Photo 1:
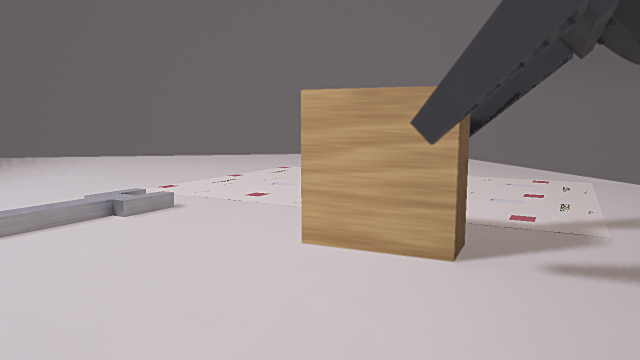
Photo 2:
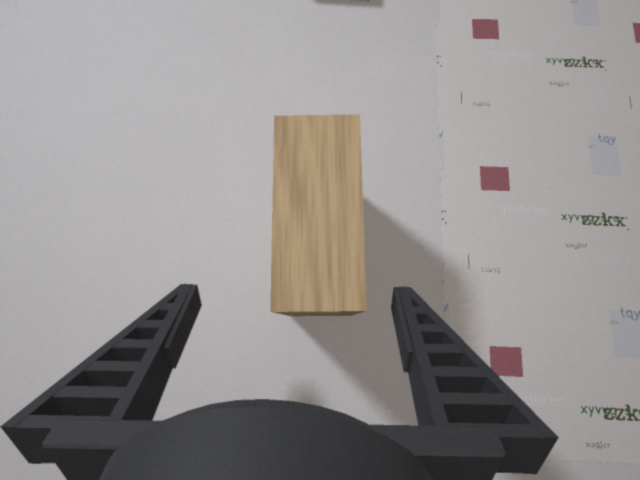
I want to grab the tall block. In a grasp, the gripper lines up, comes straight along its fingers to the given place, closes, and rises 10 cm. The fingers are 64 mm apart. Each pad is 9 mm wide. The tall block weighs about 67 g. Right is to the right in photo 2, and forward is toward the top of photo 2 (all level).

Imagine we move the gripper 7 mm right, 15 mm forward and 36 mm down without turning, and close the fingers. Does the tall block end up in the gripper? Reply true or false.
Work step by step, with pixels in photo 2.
Open fingertips: [245, 266] and [392, 268]
Their height above the table: 12 mm
Way in: clear.
The fingers overlap it by 34 mm from their tips.
Width at the pads: 27 mm
Once gripped, the pads press on it head-on.
Weight: about 67 g
Center of mass: [319, 232]
The pads can hold that.
Answer: true
